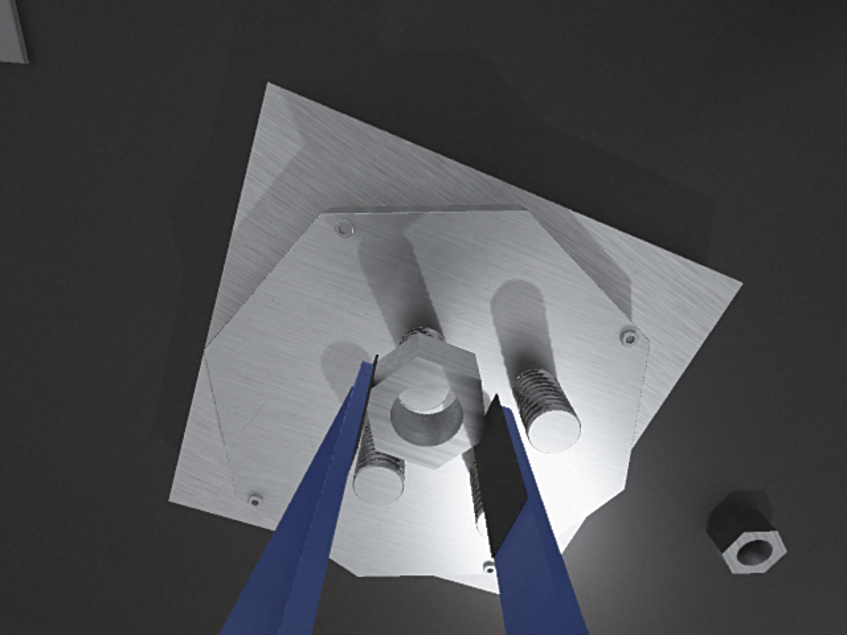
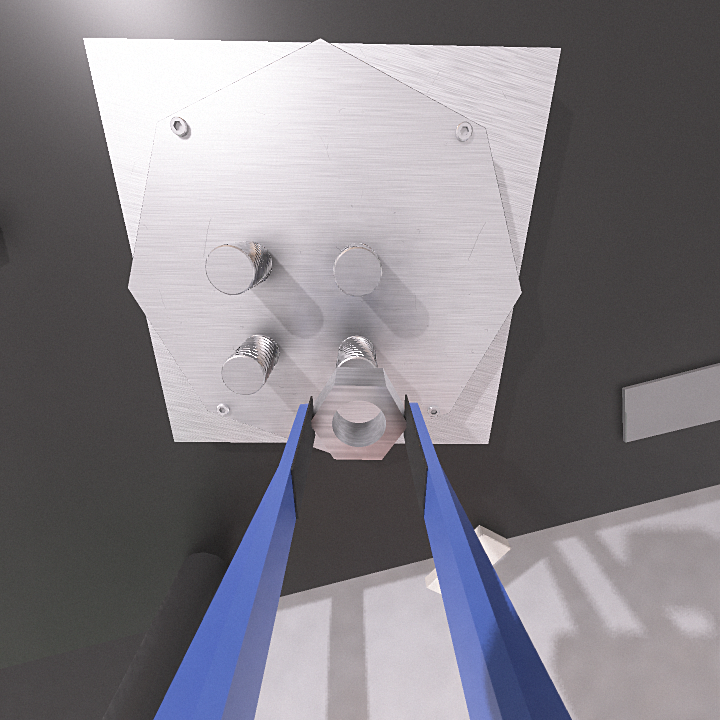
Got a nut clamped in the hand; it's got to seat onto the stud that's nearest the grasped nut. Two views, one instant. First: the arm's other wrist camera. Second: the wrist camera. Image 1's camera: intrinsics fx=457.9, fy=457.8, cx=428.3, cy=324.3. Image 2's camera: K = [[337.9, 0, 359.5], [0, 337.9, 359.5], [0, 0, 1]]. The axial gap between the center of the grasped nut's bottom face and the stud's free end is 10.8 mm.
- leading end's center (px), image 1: (426, 386)
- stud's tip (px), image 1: (422, 387)
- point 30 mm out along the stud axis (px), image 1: (421, 440)
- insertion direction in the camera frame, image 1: [-0.01, -0.37, 0.93]
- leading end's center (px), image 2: (358, 402)
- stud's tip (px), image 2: (356, 377)
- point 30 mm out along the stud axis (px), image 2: (356, 412)
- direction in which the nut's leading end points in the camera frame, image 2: [-0.01, -0.37, 0.93]
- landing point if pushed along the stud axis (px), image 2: (358, 390)
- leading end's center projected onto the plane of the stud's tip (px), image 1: (426, 370)
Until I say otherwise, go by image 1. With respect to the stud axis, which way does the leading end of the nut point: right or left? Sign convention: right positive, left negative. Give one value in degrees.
0
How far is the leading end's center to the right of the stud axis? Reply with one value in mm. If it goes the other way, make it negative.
+1
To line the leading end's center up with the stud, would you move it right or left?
left
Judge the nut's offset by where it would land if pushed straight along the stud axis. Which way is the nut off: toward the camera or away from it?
Toward the camera, 7 mm.
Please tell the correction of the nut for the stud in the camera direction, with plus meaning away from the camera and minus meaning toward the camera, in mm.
+7 mm
